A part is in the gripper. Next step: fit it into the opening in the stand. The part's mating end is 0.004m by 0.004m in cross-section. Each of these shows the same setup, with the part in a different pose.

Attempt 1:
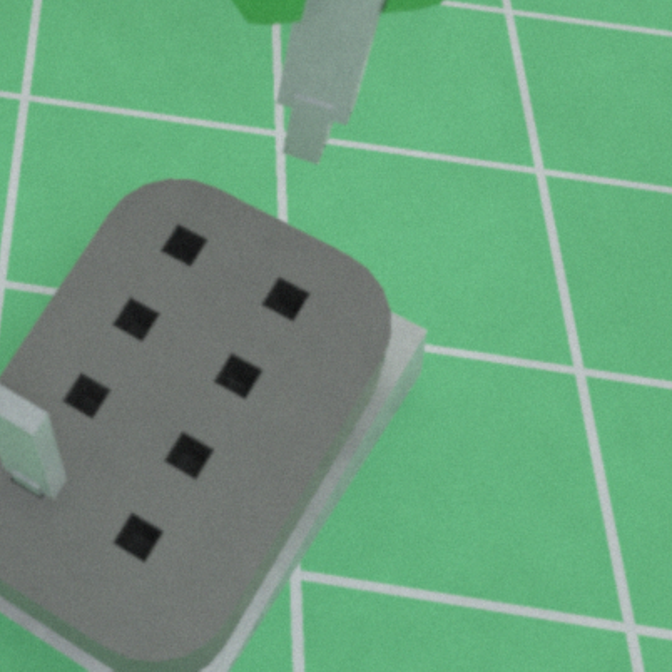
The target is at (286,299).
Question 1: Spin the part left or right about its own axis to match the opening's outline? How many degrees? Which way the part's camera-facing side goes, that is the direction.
Left, 10.4 deg

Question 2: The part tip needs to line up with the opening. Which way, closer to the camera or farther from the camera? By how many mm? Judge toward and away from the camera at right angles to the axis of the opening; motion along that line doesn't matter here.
Closer, 1.1 mm

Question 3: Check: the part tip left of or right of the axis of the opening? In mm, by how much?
Right, 0.5 mm

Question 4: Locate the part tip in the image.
(305,144)

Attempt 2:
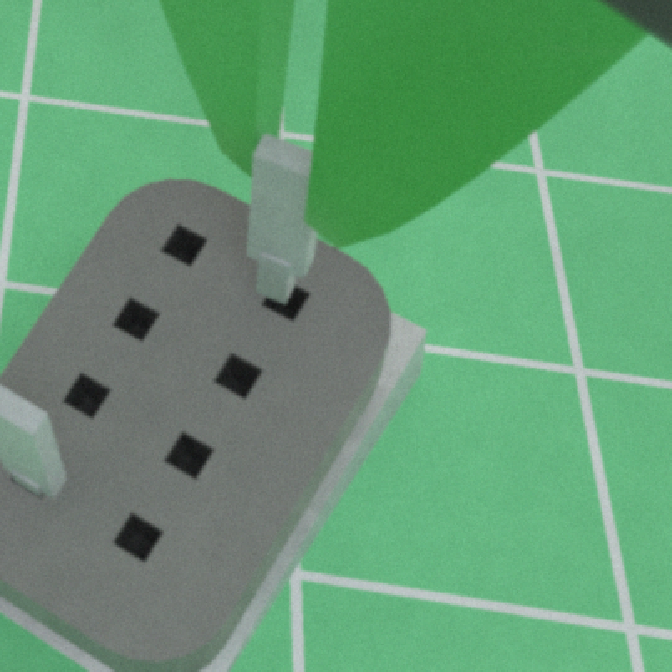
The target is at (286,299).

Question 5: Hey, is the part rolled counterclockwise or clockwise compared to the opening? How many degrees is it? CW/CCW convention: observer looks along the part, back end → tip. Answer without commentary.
Counterclockwise, 5.9 deg

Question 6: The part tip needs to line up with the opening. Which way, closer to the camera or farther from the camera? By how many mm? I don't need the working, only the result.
Closer, 0.6 mm

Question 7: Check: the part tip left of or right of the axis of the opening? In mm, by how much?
Left, 1.3 mm

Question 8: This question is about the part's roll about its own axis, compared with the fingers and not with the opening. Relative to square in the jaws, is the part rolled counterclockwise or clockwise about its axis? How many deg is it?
Counterclockwise, 19.8 deg

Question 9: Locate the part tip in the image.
(277,285)

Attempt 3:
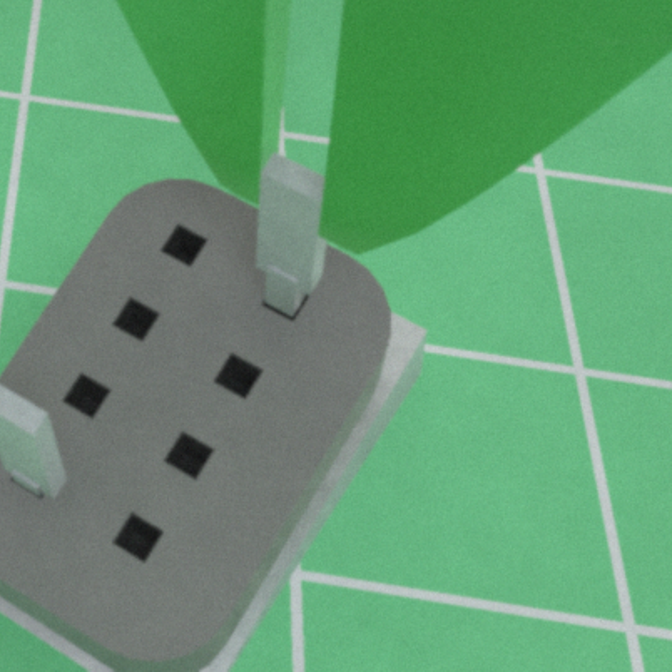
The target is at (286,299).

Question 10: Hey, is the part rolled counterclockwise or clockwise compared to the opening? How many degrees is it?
0.0 deg

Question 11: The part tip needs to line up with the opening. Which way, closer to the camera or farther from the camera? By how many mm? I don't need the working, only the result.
0.0 mm

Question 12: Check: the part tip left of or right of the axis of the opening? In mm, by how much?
0.0 mm

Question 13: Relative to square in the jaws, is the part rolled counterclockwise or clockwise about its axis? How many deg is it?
0.0 deg

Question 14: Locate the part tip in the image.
(286,297)

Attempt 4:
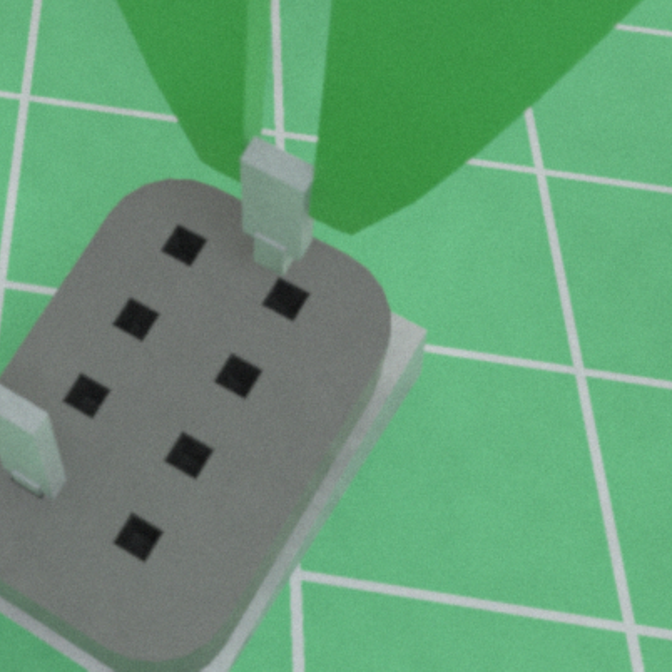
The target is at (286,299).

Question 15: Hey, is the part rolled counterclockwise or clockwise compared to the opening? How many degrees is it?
0.0 deg

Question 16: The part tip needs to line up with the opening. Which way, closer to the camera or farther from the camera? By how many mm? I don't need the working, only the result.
Closer, 0.8 mm

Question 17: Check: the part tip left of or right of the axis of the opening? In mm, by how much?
Left, 1.6 mm

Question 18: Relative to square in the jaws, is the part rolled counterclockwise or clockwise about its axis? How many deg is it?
Clockwise, 0.4 deg

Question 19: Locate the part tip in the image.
(276,255)

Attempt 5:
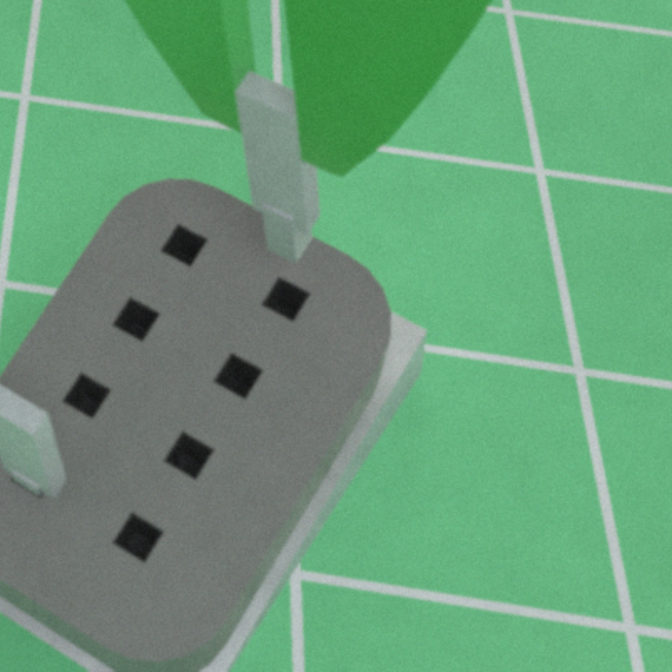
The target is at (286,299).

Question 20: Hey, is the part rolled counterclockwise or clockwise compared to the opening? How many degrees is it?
Clockwise, 0.7 deg

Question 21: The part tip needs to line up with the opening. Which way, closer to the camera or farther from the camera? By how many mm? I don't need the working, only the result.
Closer, 3.5 mm

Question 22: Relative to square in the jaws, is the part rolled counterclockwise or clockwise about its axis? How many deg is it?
0.0 deg

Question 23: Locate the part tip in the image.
(290,244)

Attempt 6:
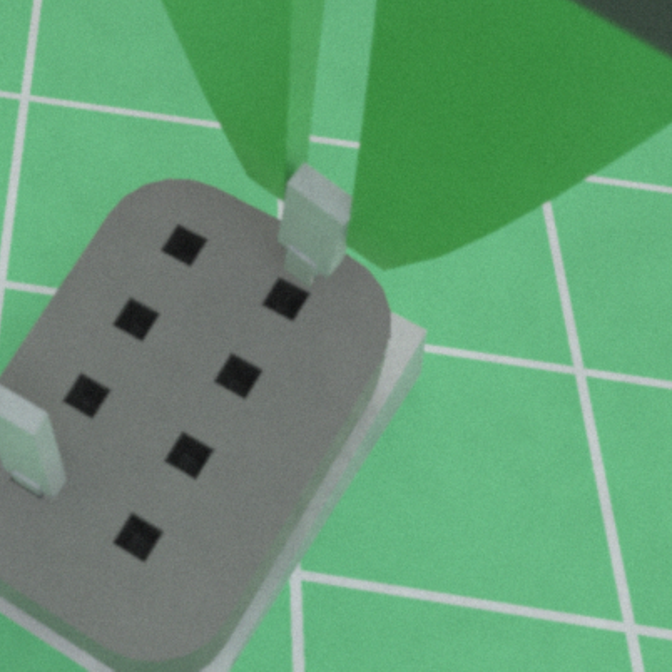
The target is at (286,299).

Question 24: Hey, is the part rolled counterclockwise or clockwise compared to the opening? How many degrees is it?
Clockwise, 8.5 deg

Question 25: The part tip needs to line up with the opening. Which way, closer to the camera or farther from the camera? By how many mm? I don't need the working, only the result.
Closer, 2.9 mm

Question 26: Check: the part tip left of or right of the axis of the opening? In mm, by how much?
Right, 2.0 mm

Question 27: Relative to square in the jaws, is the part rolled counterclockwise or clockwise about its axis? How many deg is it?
Clockwise, 0.4 deg

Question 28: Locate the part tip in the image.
(306,266)

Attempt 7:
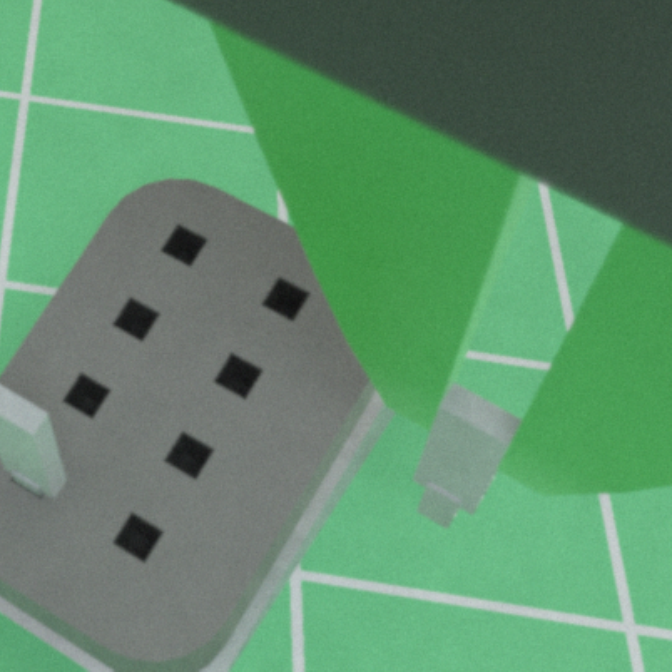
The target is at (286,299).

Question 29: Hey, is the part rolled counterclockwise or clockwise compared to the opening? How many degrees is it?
Clockwise, 1.3 deg

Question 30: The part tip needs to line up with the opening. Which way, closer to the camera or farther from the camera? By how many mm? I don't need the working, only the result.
Farther, 22.6 mm

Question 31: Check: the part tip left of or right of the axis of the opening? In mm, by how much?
Right, 23.3 mm

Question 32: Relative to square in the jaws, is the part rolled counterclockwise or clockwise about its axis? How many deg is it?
0.0 deg

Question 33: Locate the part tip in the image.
(439,507)

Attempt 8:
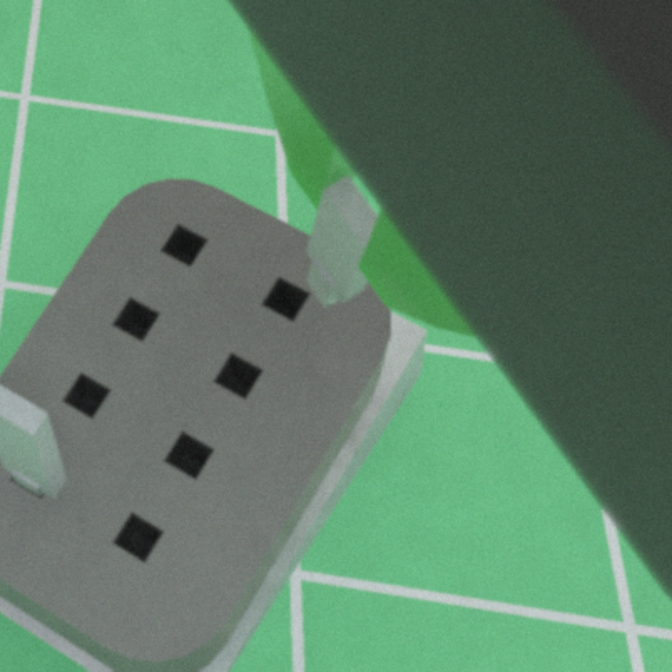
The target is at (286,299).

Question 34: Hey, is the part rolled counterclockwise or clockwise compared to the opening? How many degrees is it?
Clockwise, 26.6 deg

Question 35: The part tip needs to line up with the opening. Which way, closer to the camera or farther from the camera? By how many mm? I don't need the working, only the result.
Farther, 1.0 mm

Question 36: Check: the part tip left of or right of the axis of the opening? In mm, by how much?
Right, 5.0 mm

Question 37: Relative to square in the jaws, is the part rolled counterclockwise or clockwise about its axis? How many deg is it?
0.0 deg

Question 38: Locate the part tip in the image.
(328,286)
